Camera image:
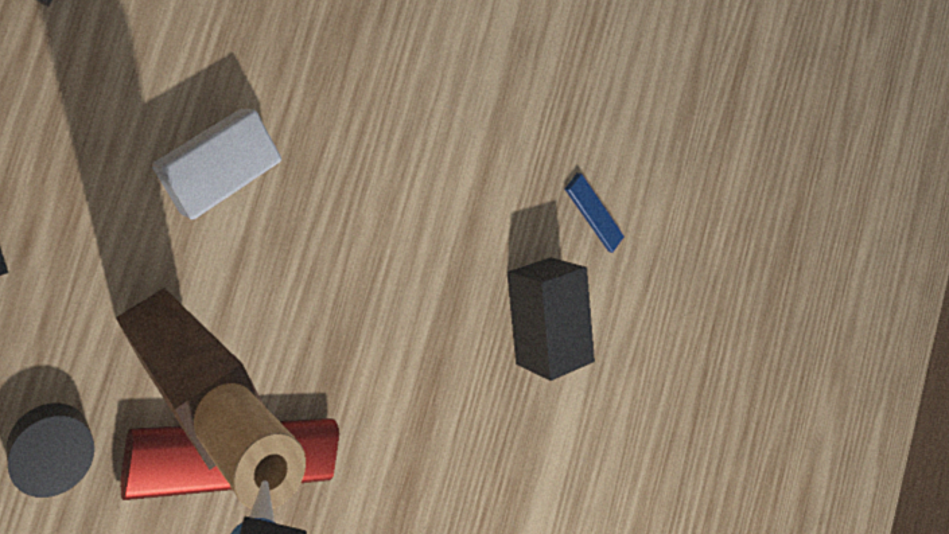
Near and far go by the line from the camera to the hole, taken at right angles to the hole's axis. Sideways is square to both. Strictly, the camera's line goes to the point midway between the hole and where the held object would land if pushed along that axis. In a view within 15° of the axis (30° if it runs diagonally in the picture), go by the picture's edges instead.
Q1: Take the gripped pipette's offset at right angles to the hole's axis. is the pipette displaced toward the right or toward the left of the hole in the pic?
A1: toward the left
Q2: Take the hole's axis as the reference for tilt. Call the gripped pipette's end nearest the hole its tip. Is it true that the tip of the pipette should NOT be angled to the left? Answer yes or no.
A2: no
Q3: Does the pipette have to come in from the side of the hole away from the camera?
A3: No
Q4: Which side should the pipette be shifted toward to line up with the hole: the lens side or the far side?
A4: the far side
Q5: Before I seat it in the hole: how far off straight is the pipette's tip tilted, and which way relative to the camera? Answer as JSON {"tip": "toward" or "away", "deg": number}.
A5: {"tip": "away", "deg": 19}
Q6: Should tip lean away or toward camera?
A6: toward
